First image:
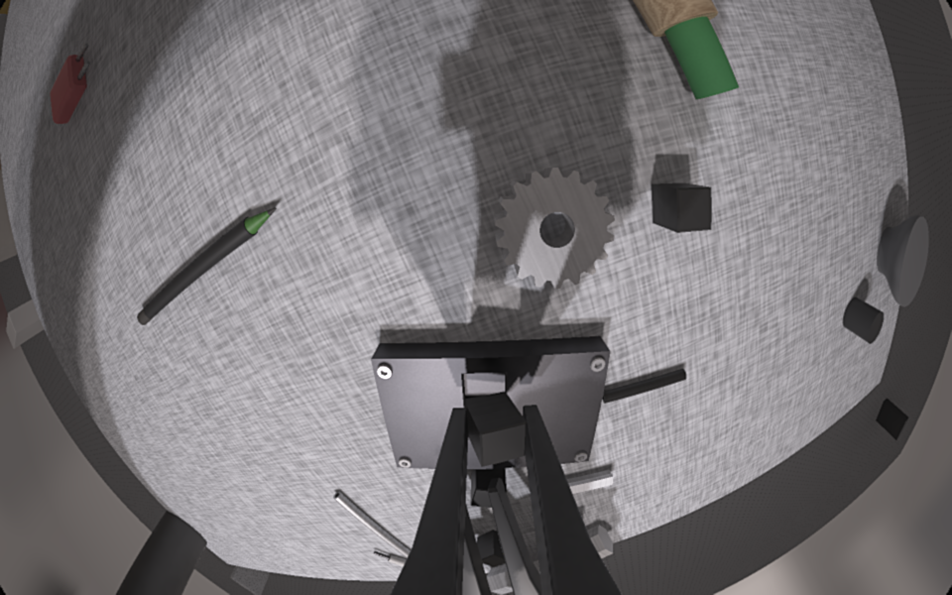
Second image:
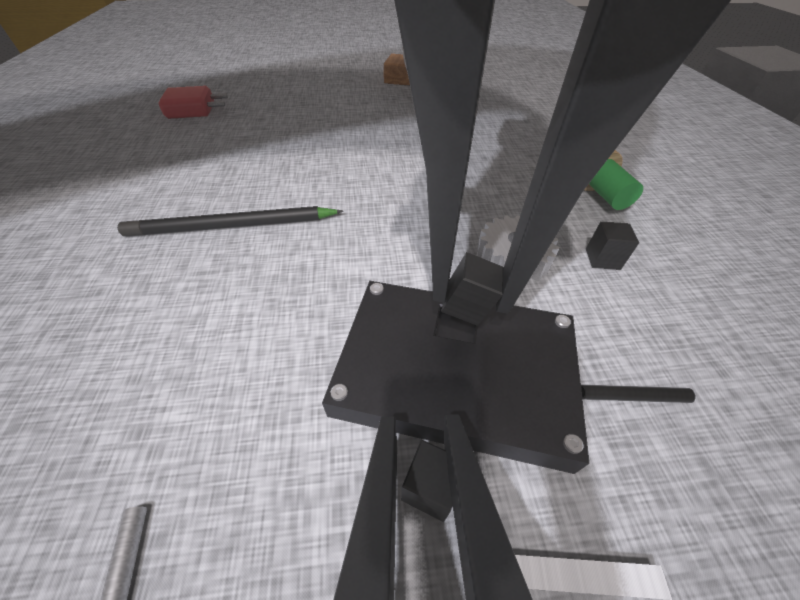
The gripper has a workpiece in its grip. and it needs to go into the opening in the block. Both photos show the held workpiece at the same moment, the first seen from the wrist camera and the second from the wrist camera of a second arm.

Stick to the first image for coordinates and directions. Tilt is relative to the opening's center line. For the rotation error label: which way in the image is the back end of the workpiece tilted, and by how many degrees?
Right, 17°
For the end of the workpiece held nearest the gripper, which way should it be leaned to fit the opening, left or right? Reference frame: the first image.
left
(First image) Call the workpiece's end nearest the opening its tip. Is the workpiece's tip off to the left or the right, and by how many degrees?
The left, 17°
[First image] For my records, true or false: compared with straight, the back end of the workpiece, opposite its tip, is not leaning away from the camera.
True
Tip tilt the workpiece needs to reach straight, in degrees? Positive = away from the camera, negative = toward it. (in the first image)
-4°
